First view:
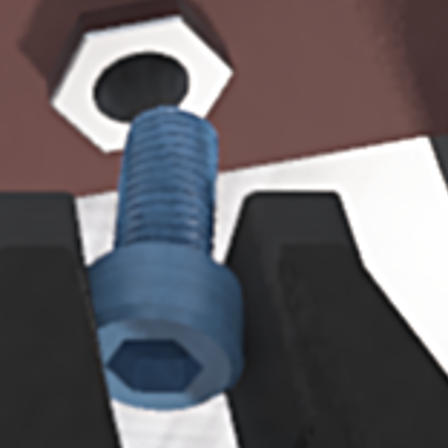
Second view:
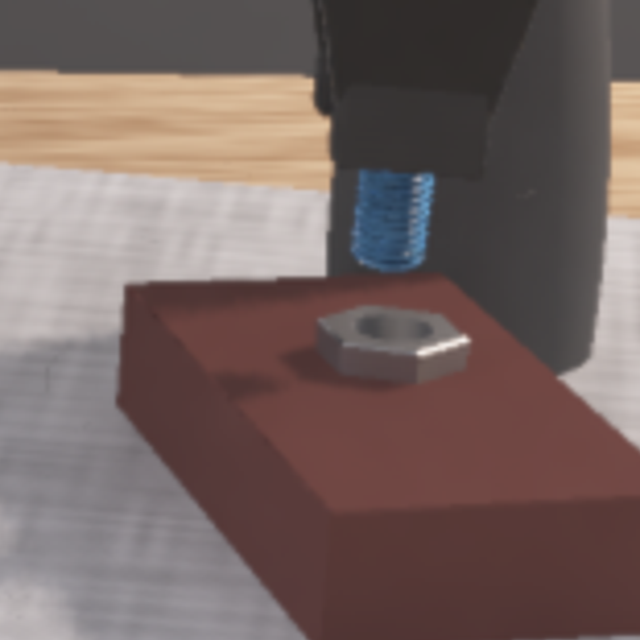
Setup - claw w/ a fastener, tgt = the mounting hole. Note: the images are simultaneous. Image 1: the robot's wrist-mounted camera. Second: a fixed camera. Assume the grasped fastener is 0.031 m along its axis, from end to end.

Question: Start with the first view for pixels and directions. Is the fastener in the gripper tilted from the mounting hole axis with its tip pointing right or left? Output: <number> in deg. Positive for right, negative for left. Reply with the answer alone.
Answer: +12
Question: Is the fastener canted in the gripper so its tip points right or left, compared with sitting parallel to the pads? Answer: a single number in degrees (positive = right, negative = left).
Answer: +13
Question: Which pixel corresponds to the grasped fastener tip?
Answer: (171, 139)
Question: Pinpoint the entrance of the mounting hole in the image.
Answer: (141, 89)
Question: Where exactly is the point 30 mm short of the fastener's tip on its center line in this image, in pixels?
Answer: (154, 361)
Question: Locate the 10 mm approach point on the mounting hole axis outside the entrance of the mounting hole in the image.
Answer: (156, 150)
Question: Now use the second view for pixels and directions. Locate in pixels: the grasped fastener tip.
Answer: (387, 253)
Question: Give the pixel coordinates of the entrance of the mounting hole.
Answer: (392, 327)
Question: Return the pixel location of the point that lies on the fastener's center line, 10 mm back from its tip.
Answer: (395, 187)
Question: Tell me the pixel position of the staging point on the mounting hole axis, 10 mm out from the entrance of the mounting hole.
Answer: (398, 255)
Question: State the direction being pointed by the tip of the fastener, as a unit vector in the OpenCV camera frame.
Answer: [-0.10, 0.94, 0.33]
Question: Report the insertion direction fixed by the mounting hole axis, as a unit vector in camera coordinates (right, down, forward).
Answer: [-0.07, 0.99, 0.11]
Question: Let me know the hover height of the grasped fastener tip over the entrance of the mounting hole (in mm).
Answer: 9.7 mm
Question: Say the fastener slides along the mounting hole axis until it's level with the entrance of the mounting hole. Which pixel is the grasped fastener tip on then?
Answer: (382, 324)
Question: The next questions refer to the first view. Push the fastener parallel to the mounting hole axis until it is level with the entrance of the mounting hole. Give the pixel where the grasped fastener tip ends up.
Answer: (155, 80)
